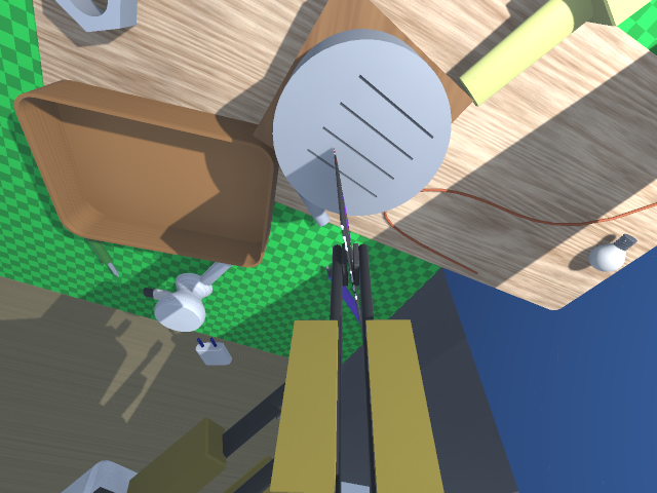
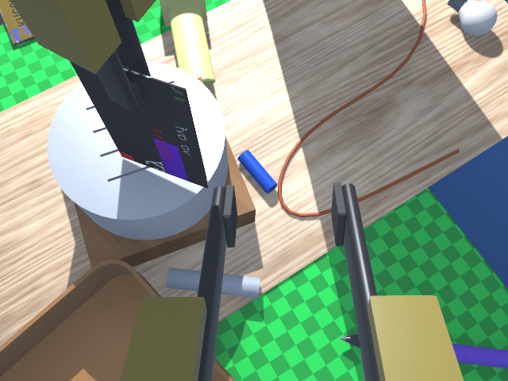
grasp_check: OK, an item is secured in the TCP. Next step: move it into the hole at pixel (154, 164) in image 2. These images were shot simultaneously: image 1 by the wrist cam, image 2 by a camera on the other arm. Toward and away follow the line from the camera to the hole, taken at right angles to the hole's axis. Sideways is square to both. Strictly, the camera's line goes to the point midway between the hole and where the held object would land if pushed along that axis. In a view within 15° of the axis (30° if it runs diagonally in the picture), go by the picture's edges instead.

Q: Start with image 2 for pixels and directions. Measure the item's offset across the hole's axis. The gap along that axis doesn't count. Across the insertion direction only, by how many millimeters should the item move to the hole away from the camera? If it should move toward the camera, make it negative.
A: +7.7 mm
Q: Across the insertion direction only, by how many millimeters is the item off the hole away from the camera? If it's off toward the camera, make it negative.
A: -7.7 mm
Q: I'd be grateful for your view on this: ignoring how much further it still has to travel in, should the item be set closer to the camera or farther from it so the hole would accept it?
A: farther
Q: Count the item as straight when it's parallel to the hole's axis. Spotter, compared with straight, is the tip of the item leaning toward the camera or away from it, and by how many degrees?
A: Toward the camera, 5°
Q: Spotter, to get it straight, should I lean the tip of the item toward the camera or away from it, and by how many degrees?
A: Away from the camera, 5°
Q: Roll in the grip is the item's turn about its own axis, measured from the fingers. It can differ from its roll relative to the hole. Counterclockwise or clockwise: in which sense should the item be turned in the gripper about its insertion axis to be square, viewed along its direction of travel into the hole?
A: Clockwise
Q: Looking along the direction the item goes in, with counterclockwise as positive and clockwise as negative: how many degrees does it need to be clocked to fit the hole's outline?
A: 44°
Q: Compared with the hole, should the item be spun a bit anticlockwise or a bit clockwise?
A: anticlockwise
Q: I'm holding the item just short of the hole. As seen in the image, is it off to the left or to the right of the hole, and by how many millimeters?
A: To the right, 3.5 mm
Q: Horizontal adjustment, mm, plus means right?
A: -3.5 mm
